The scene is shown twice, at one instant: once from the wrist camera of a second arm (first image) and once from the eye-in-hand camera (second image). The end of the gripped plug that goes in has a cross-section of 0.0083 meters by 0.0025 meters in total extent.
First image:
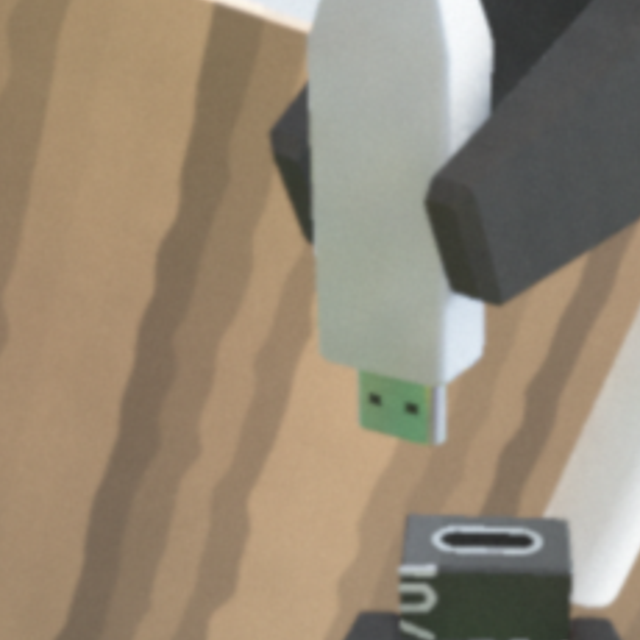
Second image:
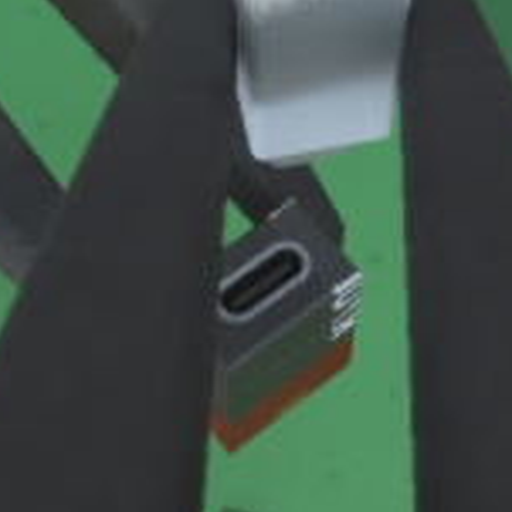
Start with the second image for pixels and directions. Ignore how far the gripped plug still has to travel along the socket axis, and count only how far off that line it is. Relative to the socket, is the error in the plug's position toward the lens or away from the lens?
Away from the lens
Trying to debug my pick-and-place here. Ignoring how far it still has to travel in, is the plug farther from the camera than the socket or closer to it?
Farther
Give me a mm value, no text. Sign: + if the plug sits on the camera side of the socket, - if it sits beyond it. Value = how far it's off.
-7.4
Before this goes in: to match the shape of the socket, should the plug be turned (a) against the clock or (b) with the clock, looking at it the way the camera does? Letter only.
a
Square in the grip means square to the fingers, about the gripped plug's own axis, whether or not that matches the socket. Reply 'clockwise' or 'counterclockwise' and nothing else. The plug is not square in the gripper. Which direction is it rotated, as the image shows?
counterclockwise
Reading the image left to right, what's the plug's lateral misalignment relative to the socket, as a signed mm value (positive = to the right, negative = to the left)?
+4.1 mm
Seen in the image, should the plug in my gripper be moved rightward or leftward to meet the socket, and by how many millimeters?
Leftward, 4.1 mm
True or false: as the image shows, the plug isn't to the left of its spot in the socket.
True
